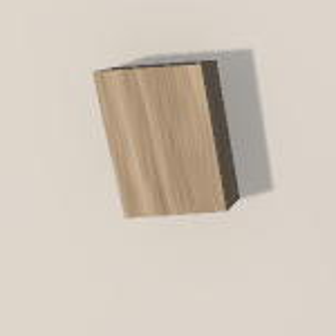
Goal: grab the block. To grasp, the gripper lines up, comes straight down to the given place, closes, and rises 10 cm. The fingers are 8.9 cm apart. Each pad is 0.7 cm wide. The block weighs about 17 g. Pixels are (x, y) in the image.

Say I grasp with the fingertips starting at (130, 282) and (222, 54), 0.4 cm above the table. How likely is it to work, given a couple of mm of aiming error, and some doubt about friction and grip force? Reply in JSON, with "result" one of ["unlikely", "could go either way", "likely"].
{"result": "could go either way"}
